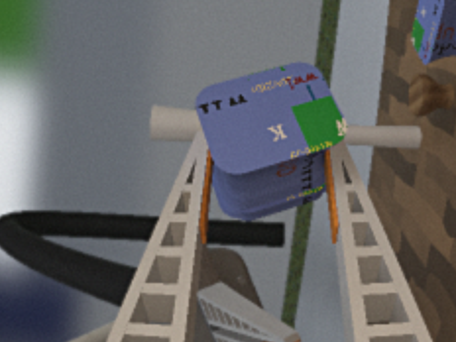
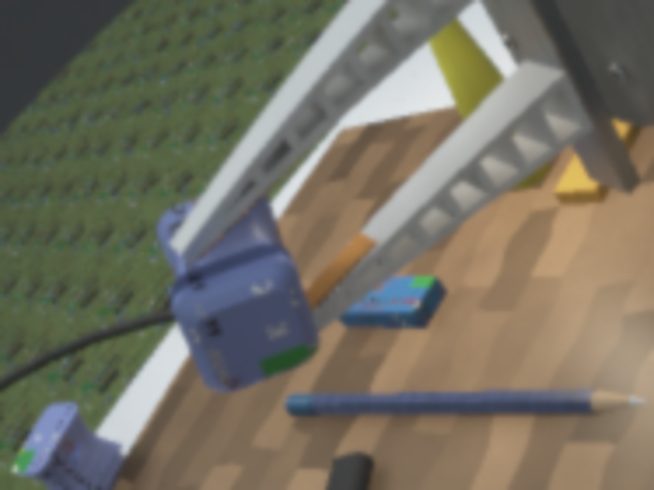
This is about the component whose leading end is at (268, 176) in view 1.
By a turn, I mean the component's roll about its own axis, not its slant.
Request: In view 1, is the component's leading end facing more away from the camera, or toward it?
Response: away
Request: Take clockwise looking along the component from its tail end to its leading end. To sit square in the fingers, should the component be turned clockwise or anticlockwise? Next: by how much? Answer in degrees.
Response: clockwise, 19 deg
